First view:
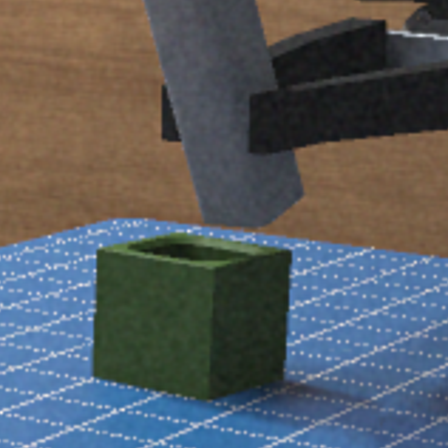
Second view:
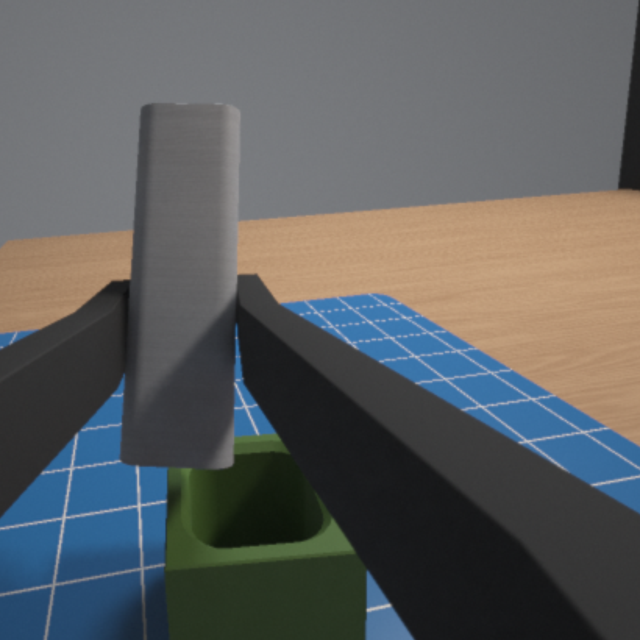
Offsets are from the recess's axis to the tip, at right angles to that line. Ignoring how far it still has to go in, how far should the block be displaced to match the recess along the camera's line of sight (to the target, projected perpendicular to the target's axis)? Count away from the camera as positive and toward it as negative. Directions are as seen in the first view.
+5.3 mm

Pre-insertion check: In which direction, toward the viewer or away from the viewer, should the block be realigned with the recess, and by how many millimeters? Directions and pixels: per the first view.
Away from the viewer, 5.3 mm

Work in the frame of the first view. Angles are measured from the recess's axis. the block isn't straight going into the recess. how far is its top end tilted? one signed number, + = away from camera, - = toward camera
-15°

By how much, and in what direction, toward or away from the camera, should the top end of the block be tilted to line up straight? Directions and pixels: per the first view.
15° away from the camera

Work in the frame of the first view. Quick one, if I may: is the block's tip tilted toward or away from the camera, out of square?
Away

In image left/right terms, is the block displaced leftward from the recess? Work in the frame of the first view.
No

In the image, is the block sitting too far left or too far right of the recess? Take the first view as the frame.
Right

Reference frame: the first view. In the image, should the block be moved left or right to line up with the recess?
Left

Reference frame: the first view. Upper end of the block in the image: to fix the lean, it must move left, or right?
right

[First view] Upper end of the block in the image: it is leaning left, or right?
left

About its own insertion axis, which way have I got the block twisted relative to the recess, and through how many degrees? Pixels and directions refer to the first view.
Clockwise, through 4 degrees.

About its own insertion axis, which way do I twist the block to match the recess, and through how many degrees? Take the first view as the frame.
Counterclockwise, through 4 degrees.

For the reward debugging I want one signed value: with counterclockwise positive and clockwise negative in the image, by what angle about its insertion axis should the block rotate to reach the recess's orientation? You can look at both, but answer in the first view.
4°
